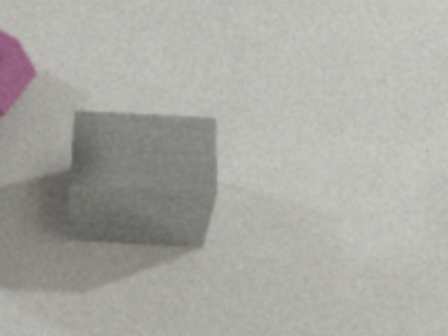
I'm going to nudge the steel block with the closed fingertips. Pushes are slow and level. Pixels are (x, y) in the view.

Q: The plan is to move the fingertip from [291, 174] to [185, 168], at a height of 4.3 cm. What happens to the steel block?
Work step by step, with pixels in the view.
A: In the view, it goes mostly left.
The center of mass is at [139, 180]. Projected to the push's height, it's at [141, 166].
The push's line passes through the center of mass.
Pushing left, through the center of mass, slides it with almost no turn.
Answer: It slides along with almost no turn.
